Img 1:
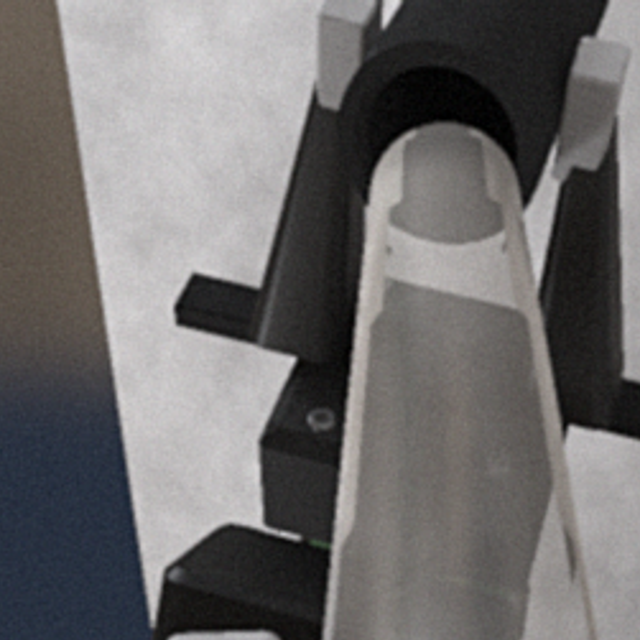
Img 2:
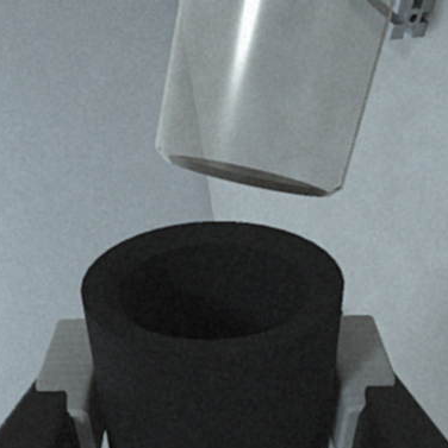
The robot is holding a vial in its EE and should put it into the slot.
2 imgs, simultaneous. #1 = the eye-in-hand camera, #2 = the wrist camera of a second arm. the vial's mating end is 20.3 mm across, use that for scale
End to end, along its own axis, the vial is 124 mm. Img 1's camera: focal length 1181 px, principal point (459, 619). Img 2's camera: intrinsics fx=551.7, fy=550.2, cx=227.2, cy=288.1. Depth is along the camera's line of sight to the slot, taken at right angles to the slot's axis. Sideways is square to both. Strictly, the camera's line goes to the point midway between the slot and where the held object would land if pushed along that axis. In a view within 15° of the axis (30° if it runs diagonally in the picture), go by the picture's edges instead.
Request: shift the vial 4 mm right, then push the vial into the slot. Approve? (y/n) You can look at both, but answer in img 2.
No. That move goes the wrong way. Swing the vial's rear end 13.1 degrees left and 13.3 degrees closer to the camera, pivoting on its tip. Move the vial 4 mm left. Then slide it straight in.
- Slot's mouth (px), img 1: (438, 149)
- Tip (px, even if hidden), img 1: (444, 198)
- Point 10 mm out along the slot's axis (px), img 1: (420, 184)
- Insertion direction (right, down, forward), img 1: [0.24, -0.74, 0.63]
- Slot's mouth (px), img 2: (212, 274)
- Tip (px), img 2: (247, 174)
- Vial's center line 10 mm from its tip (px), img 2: (269, 77)
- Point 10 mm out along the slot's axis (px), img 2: (210, 194)
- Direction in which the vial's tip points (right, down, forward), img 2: [-0.21, 0.93, 0.30]
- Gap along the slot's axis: 12 mm
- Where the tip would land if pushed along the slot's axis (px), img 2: (246, 272)
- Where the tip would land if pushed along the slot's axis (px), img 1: (465, 154)
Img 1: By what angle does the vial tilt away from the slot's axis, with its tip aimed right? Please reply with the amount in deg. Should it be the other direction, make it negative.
-8.9
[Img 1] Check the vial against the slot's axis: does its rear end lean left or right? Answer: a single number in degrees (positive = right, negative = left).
8.9
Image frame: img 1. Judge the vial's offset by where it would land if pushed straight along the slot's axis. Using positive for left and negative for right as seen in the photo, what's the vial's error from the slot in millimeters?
-4 mm
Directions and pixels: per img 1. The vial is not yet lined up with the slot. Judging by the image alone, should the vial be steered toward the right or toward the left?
Toward the left
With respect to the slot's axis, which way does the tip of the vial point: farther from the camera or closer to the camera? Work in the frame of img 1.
Farther
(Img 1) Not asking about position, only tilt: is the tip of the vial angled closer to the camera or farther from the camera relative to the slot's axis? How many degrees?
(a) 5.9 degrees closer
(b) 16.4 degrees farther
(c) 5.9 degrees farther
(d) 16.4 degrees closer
b
